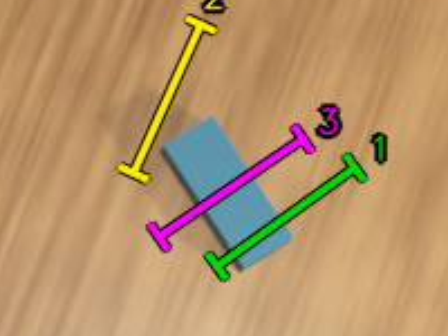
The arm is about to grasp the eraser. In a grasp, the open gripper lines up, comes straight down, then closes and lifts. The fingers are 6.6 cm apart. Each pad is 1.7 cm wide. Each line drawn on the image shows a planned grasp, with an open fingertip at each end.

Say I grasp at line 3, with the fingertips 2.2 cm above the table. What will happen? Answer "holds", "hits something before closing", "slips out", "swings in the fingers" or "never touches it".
never touches it
